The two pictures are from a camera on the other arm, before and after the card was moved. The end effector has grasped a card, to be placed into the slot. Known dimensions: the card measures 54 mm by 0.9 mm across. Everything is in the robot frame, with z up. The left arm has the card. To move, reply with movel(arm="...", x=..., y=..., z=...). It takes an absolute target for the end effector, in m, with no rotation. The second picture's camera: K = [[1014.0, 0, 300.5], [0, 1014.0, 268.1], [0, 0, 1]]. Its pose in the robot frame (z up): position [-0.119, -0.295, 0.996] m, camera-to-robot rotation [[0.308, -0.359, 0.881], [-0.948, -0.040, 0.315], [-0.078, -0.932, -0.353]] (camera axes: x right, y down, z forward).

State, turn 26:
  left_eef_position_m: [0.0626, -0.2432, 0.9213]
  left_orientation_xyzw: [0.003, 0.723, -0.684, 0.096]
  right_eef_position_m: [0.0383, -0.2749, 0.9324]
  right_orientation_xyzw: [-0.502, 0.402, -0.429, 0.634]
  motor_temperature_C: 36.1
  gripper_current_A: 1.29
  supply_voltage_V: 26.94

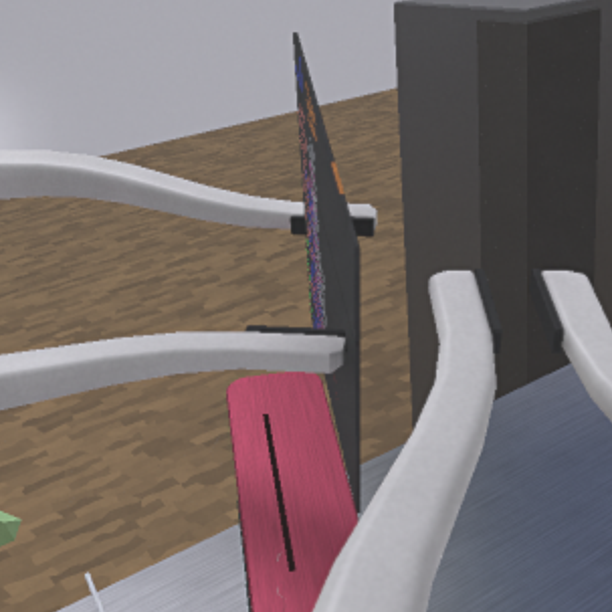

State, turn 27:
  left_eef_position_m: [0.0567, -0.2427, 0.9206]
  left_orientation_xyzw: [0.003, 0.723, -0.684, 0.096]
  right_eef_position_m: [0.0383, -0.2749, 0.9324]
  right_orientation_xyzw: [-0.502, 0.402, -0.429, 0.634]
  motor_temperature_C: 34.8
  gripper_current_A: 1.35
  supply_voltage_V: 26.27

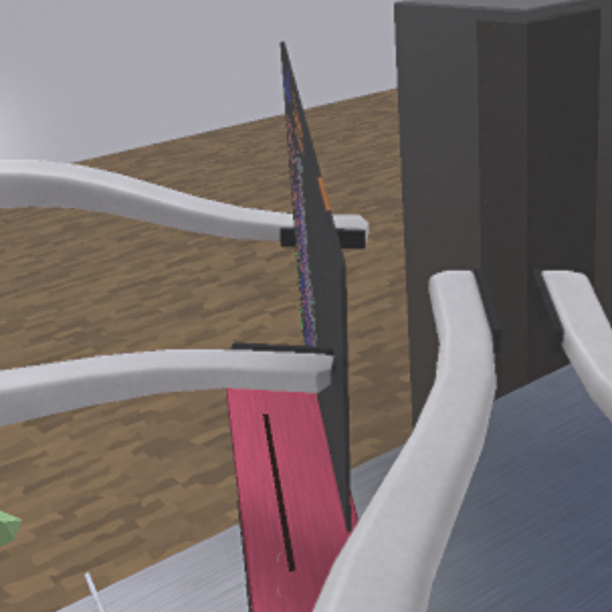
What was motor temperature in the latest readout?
34.8 C

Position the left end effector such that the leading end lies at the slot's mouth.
movel(arm="left", x=0.0534, y=-0.2311, z=0.9051)

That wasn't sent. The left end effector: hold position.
movel(arm="left", x=0.0567, y=-0.2427, z=0.9206)
